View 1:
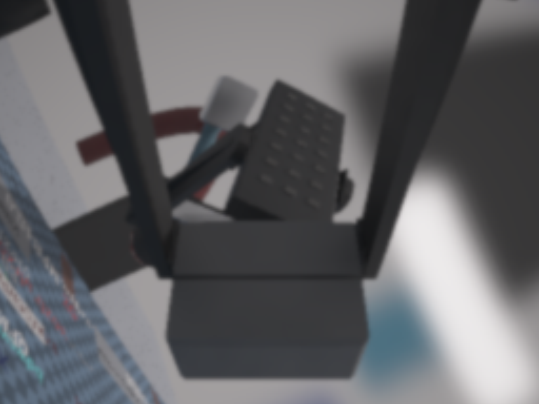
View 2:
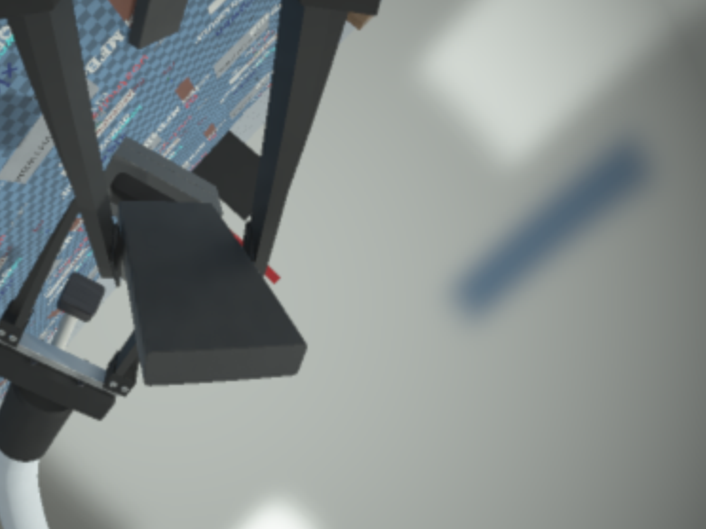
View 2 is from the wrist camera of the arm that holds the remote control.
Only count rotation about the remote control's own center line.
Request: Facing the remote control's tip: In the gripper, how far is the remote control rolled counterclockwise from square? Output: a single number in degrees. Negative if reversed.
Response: +7.0

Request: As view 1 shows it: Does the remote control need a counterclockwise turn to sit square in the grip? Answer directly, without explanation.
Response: no

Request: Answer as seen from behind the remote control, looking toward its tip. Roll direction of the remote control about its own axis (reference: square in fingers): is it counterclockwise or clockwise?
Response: clockwise

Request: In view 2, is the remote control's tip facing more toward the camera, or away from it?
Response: away

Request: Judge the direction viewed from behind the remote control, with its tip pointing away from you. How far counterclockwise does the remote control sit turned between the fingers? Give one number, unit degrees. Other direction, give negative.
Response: -7.0
